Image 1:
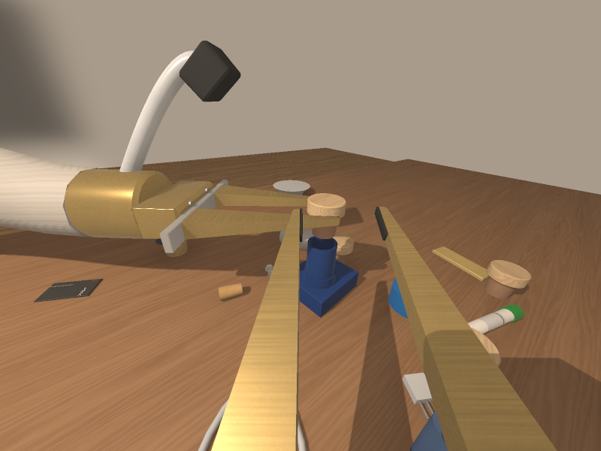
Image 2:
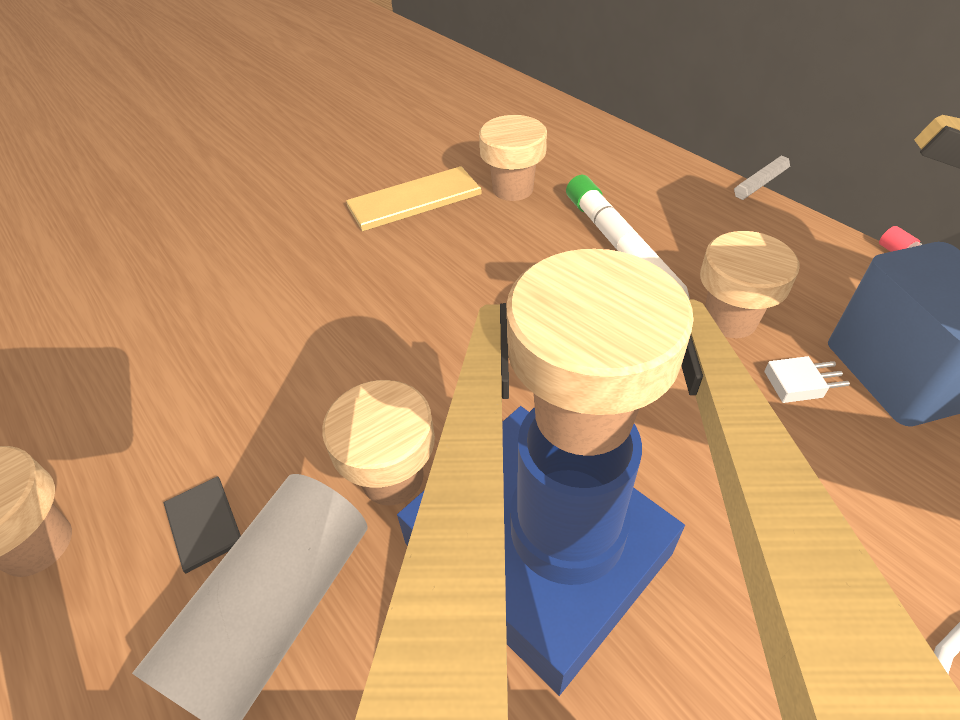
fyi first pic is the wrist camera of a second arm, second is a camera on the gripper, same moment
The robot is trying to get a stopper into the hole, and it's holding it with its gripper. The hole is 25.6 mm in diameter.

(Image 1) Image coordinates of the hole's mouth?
(322, 242)

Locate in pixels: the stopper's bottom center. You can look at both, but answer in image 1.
(323, 233)

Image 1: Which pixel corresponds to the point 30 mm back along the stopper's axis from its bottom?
(326, 204)

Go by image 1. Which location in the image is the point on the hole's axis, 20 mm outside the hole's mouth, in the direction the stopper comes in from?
(324, 224)

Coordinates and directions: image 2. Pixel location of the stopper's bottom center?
(583, 414)

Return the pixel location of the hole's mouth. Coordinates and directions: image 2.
(579, 441)

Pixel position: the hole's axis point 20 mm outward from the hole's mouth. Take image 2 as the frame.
(586, 390)

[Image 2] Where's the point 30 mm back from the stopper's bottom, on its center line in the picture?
(596, 321)

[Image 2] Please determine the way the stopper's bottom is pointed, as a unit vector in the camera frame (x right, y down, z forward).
[0.04, 0.68, 0.73]

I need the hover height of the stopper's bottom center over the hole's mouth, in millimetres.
11 mm

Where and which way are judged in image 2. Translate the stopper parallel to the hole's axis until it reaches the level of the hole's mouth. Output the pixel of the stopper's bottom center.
(580, 441)

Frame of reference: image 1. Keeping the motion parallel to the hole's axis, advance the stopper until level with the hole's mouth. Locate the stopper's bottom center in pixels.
(322, 242)

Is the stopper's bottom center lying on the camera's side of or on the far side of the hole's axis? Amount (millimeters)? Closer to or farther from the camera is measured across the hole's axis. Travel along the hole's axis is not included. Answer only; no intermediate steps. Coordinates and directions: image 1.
0 mm
